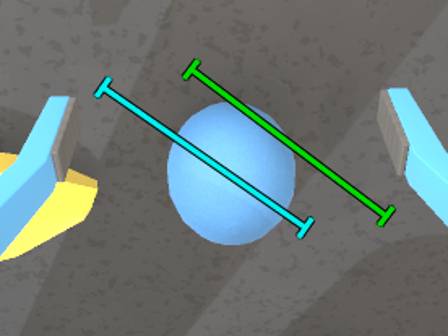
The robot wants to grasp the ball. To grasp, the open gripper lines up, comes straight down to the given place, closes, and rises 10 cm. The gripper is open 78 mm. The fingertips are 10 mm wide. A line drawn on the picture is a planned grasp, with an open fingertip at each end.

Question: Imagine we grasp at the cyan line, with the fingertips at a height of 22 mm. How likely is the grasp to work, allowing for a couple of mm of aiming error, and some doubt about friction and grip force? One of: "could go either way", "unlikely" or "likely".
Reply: likely
